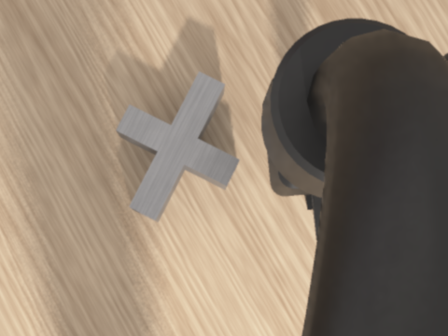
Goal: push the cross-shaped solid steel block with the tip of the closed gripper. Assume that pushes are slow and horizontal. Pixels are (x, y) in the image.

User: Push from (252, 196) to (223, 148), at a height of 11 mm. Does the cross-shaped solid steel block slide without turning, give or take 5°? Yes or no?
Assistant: No
